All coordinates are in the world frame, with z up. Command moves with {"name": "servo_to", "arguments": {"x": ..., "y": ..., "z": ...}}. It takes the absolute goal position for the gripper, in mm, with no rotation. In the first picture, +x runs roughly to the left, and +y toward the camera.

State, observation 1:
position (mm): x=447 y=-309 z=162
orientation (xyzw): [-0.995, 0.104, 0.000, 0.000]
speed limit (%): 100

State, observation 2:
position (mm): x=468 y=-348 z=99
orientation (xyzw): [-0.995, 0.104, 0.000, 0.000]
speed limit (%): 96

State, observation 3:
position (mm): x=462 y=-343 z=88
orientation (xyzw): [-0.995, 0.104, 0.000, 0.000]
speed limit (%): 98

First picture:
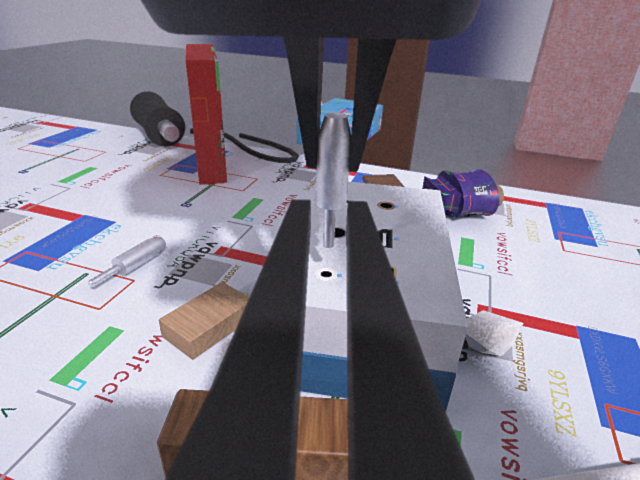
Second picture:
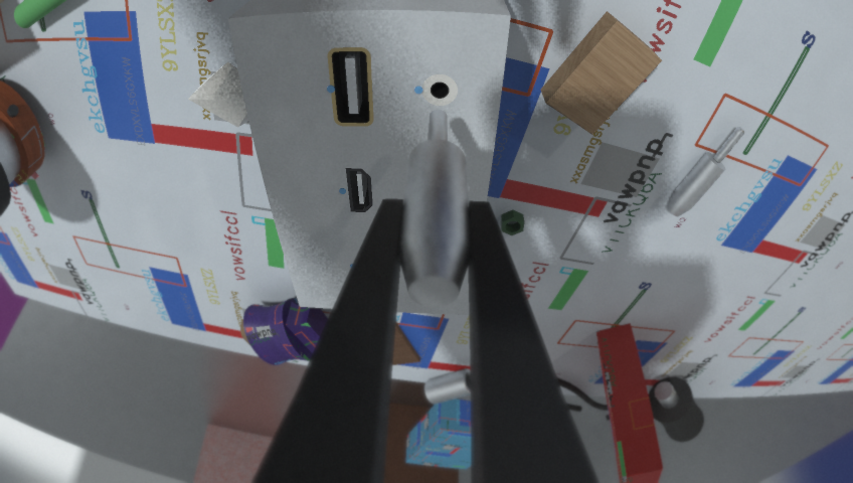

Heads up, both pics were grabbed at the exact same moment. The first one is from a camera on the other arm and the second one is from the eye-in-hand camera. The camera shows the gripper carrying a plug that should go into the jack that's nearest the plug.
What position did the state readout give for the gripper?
x=462 y=-343 z=88
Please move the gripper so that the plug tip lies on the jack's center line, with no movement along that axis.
{"name": "servo_to", "arguments": {"x": 462, "y": -343, "z": 88}}
